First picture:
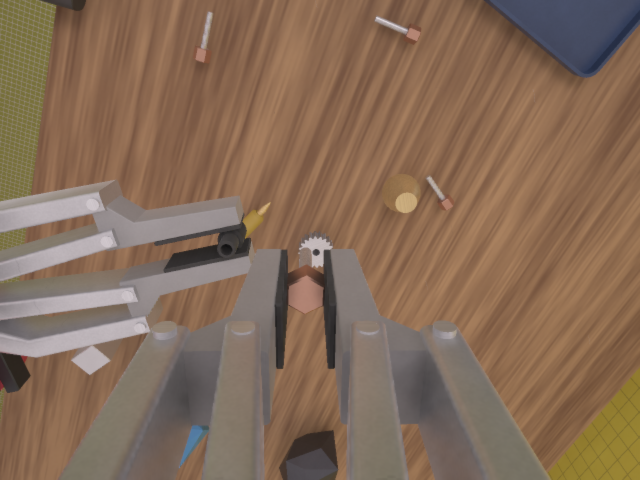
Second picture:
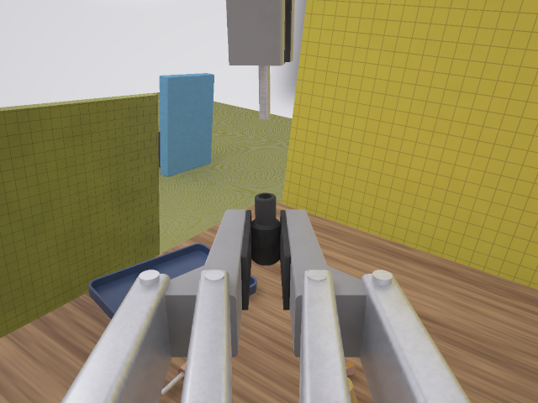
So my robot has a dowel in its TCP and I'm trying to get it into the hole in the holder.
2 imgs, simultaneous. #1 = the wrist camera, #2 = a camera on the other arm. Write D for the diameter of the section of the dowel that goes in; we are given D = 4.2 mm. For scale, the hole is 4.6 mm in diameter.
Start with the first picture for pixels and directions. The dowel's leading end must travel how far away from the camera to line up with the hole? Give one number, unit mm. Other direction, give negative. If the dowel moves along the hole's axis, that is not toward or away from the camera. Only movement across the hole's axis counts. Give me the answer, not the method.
13.2
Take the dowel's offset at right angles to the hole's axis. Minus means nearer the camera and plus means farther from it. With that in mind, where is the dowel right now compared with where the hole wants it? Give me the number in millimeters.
-13.2 mm
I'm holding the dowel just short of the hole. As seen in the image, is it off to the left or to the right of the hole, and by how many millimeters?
To the right, 27.7 mm
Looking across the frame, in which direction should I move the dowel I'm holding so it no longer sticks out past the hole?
To the left.
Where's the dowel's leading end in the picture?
(305, 253)
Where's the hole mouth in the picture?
(226, 249)
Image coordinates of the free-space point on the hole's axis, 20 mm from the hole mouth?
(217, 270)
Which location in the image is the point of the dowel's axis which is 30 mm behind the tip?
(305, 291)
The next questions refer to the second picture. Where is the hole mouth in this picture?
(265, 196)
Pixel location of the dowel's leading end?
(264, 118)
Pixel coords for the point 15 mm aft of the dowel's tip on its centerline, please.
(264, 77)
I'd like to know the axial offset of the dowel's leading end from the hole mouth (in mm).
19.6 mm
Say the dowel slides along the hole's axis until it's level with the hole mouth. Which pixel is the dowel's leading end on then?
(265, 167)
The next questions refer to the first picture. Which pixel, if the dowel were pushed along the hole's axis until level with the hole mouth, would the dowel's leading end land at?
(305, 234)
